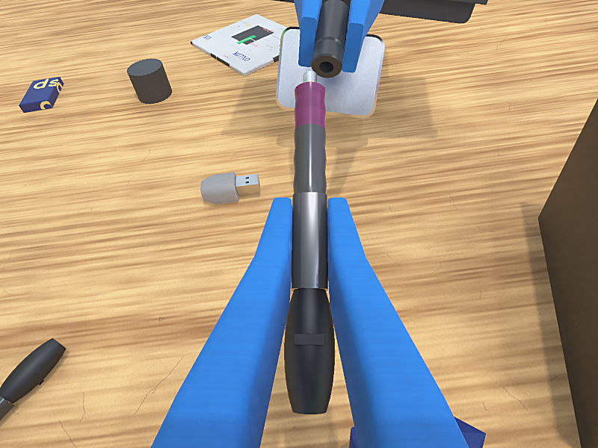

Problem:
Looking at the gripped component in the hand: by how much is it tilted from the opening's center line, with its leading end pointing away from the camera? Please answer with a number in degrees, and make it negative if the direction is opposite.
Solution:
-9
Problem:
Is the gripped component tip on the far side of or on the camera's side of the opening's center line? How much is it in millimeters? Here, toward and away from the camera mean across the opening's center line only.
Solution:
7.6 mm to the camera's side
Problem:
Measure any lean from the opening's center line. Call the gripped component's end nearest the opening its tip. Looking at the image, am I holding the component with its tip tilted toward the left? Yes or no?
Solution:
Yes
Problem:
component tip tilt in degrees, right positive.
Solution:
-8
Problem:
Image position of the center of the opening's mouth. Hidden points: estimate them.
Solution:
(326, 67)
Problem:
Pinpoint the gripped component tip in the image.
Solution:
(310, 75)
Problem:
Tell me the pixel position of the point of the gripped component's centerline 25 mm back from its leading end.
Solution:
(309, 164)
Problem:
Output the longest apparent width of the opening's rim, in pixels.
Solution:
14
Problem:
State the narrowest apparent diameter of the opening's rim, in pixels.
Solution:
11
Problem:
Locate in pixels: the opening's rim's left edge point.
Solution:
(319, 66)
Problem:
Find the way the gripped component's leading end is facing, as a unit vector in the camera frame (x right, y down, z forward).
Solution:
[0.01, -0.96, 0.27]
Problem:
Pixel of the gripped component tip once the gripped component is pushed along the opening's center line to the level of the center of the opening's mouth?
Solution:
(315, 43)
